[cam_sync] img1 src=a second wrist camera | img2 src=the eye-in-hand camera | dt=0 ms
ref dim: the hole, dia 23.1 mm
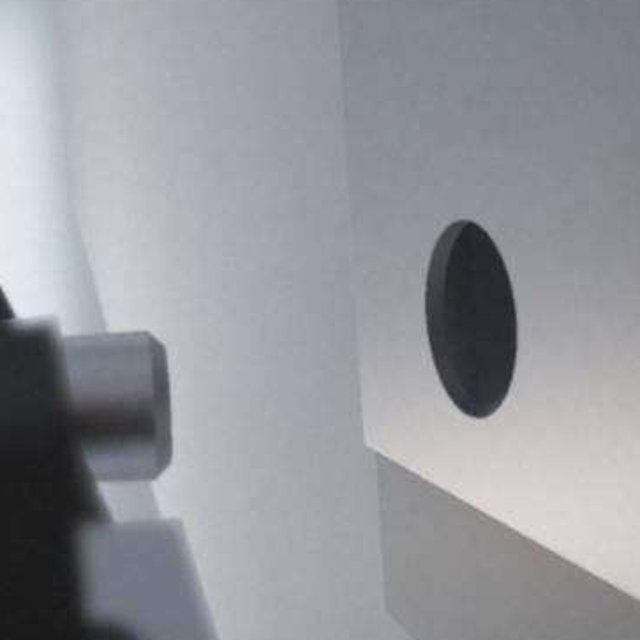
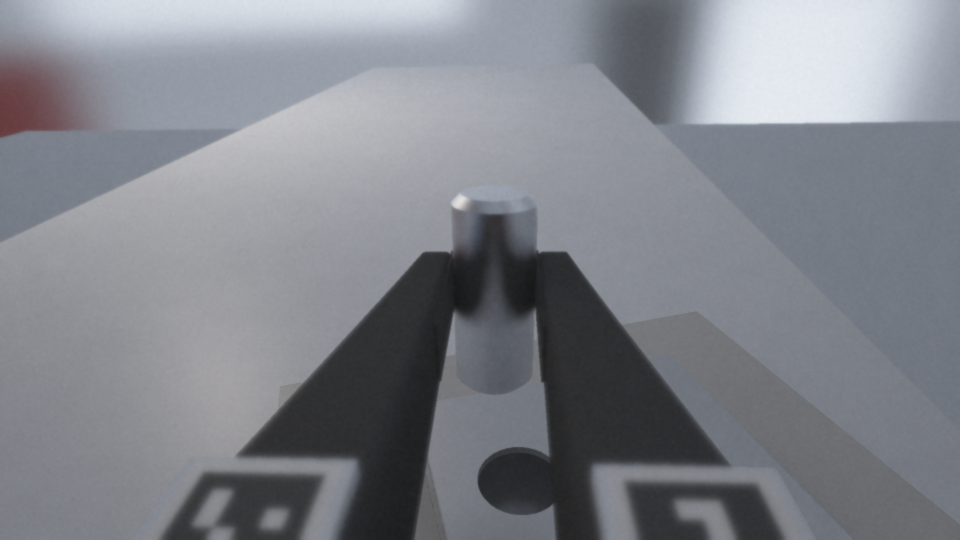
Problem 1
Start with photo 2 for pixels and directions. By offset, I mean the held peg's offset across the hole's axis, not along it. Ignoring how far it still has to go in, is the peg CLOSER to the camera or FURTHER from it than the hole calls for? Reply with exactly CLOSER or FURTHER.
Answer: CLOSER
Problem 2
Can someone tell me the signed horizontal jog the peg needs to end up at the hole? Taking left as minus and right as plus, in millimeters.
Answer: +6.4 mm
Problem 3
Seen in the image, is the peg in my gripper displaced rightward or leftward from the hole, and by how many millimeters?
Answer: Leftward, 6.4 mm
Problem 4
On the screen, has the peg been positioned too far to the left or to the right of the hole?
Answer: It has been positioned too far to the left.
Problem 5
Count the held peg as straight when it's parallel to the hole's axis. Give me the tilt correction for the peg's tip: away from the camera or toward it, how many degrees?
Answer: Away from the camera, 5°
